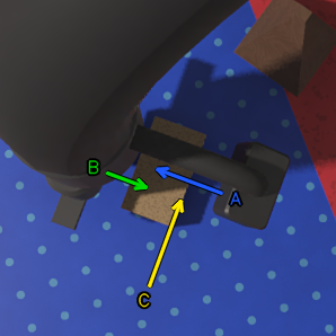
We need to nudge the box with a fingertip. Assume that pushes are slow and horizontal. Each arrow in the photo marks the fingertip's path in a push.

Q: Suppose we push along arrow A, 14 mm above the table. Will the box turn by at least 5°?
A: No
